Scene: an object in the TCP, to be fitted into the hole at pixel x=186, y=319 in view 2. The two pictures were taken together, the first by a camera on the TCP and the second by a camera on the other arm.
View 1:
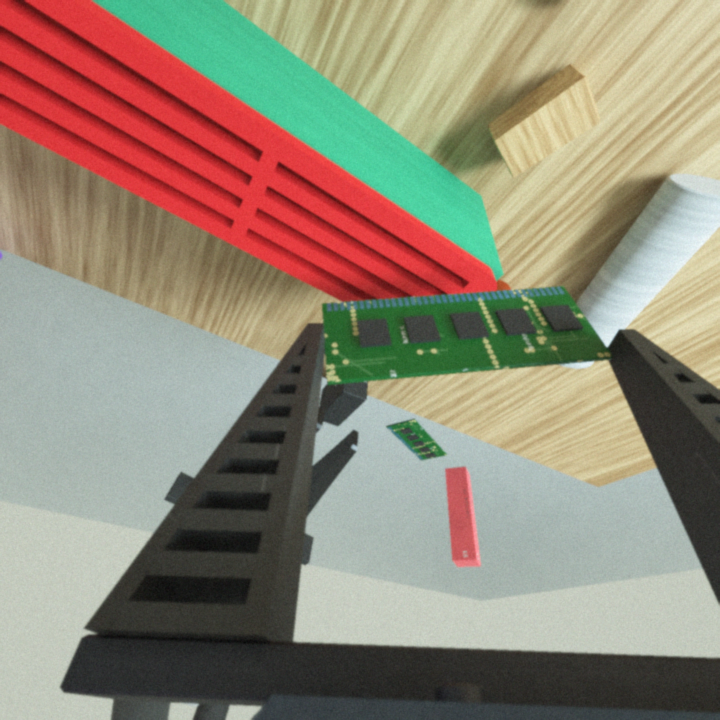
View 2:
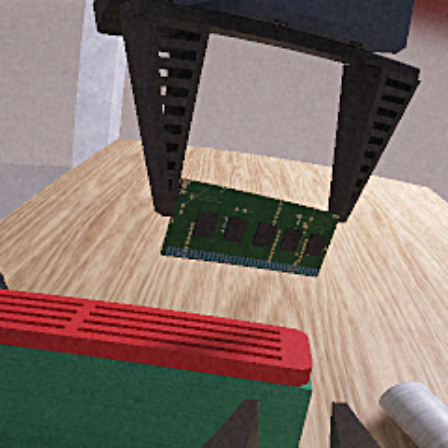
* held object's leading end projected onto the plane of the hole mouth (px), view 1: [435, 254]
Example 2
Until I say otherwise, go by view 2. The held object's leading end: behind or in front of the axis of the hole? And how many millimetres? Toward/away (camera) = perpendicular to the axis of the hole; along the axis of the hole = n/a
3.2 mm behind
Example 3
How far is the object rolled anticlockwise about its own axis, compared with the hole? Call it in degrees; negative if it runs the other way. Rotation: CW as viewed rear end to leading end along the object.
32
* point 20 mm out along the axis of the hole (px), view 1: [382, 263]
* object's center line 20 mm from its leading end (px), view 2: [260, 221]
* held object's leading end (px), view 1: [444, 296]
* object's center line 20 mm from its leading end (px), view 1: [462, 341]
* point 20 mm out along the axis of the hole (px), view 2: [191, 274]
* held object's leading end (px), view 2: [245, 266]
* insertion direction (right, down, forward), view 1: [0.03, -0.71, 0.70]
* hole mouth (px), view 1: [381, 232]
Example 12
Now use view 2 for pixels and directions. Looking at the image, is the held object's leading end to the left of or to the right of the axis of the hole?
right
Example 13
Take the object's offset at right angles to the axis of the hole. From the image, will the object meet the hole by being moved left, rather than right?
Yes
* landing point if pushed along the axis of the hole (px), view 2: [236, 323]
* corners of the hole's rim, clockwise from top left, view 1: [278, 161], [469, 282], [463, 288], [273, 171]
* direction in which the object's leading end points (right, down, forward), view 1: [-0.11, -0.76, 0.64]
